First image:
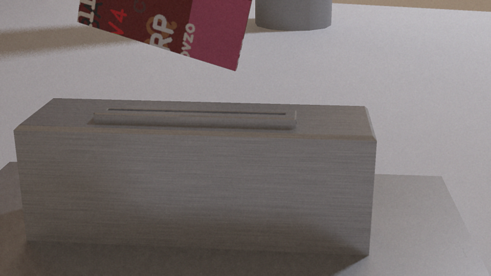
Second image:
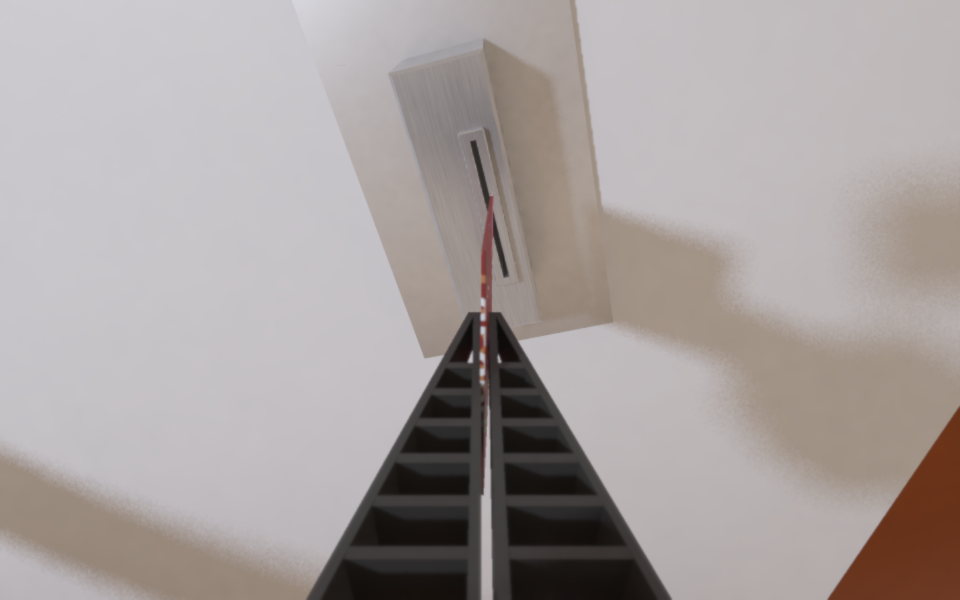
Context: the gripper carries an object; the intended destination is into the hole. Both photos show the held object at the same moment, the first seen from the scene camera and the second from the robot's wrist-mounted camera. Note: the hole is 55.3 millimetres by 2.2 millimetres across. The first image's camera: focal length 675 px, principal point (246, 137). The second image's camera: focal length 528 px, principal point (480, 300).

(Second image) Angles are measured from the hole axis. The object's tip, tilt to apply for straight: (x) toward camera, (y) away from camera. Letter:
x
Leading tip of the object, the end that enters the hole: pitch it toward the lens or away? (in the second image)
Toward the lens
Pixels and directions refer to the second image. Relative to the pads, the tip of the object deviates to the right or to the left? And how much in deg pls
right, 2 deg
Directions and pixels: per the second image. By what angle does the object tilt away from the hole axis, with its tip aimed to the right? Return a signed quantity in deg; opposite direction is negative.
1
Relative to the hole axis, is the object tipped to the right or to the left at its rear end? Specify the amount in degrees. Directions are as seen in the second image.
left, 1 deg
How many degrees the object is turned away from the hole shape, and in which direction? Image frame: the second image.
14° clockwise
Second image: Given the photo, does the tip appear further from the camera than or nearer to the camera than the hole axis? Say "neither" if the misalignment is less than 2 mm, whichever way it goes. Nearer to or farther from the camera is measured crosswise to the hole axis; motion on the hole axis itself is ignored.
further
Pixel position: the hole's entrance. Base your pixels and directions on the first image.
(195, 111)
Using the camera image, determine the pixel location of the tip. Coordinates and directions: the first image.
(154, 46)
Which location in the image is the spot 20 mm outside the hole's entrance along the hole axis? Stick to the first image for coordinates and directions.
(193, 47)
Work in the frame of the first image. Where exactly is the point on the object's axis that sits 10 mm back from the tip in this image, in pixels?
(160, 14)
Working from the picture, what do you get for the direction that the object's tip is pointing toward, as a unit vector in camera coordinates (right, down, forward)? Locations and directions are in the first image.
[-0.22, 0.91, 0.36]
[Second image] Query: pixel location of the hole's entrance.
(490, 214)
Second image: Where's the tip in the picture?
(491, 269)
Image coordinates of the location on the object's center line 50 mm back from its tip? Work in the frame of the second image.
(487, 319)
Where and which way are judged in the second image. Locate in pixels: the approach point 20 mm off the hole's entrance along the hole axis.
(491, 236)
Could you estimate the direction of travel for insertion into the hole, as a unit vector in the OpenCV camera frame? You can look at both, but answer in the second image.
[0.01, -0.51, 0.86]
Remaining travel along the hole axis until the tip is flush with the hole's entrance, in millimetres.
19.6 mm
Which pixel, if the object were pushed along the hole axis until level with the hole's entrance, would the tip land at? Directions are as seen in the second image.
(490, 245)
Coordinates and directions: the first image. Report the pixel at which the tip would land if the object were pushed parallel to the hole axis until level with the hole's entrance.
(157, 107)
